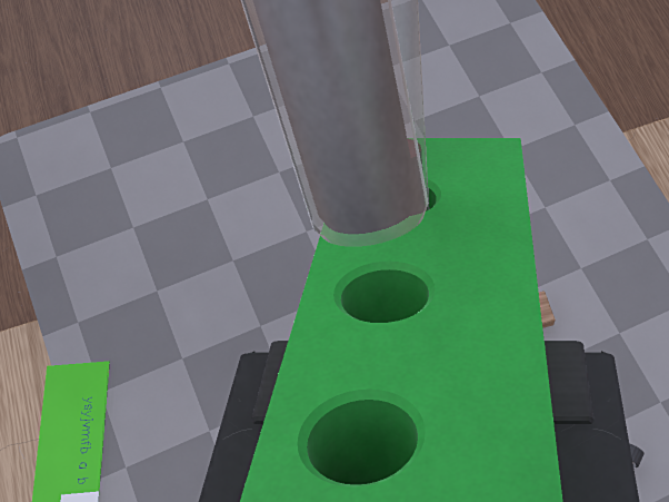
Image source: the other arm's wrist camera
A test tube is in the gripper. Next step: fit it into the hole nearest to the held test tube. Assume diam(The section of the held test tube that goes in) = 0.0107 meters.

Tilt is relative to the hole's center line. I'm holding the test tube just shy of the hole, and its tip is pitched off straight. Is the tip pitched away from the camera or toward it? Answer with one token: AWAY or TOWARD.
TOWARD

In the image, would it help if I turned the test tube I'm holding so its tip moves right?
No

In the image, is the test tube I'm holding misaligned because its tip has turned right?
Yes

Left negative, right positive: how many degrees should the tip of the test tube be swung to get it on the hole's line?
-6°

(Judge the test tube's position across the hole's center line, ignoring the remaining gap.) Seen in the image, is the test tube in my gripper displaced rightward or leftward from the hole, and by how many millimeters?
Rightward, 4.5 mm

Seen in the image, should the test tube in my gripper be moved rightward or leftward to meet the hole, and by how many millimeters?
Leftward, 4.5 mm
